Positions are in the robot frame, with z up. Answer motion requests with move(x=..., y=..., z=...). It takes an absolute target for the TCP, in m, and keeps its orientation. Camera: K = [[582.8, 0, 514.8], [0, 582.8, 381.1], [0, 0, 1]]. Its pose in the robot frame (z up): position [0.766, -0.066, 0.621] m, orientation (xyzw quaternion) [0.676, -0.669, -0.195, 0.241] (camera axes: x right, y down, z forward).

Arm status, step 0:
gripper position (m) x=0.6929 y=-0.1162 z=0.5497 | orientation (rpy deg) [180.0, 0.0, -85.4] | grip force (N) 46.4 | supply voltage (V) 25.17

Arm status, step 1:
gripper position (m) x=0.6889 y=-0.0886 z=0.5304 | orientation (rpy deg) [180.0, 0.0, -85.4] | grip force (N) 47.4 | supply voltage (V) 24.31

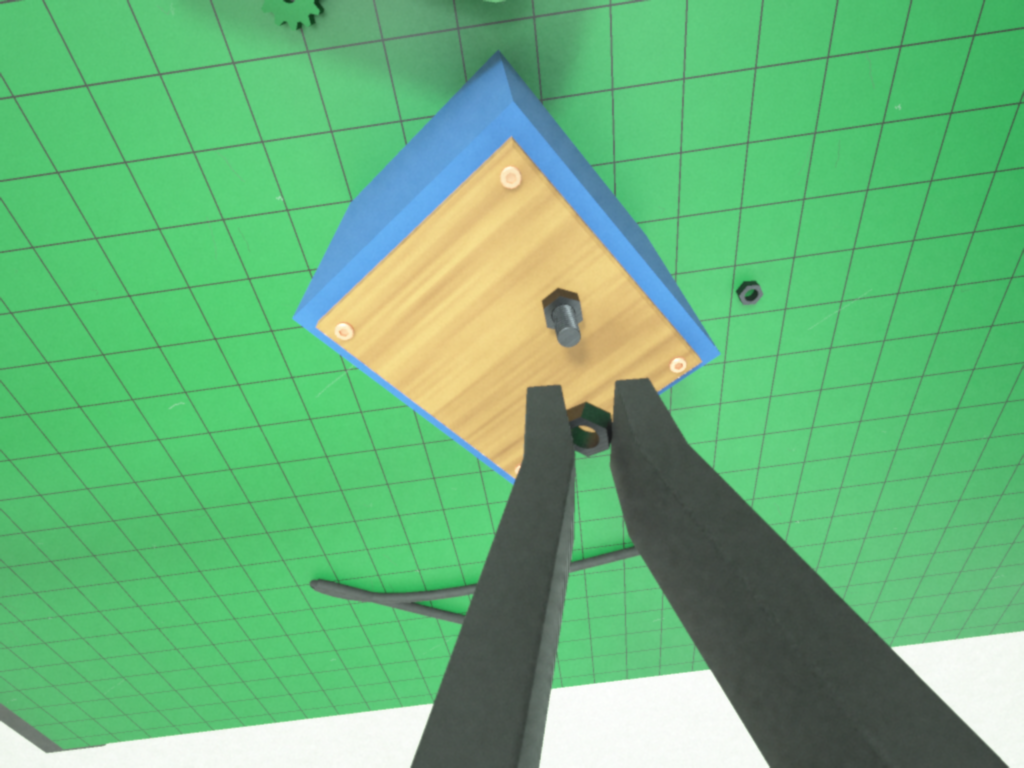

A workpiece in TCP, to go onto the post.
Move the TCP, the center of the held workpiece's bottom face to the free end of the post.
move(x=0.6925, y=-0.0876, z=0.5034)

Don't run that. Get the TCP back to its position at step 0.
move(x=0.6929, y=-0.1162, z=0.5497)

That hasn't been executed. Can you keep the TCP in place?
move(x=0.6889, y=-0.0886, z=0.5304)

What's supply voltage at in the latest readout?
24.31 V
